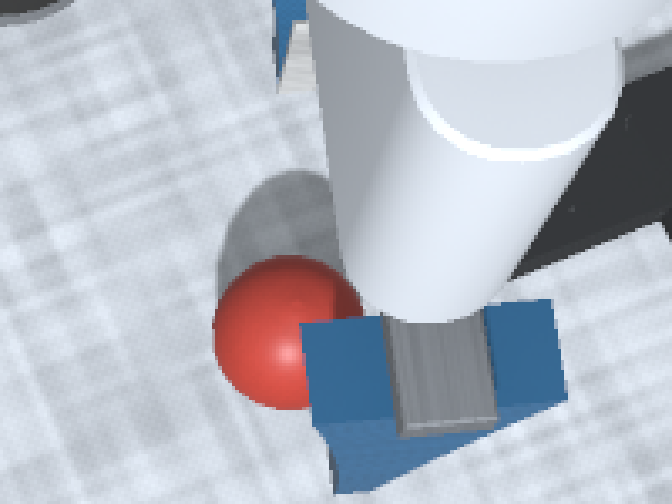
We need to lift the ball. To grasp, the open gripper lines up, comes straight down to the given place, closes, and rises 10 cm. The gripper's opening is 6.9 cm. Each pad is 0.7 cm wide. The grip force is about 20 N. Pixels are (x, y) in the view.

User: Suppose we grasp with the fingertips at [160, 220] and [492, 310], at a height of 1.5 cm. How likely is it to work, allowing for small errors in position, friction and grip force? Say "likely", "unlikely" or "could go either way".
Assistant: unlikely
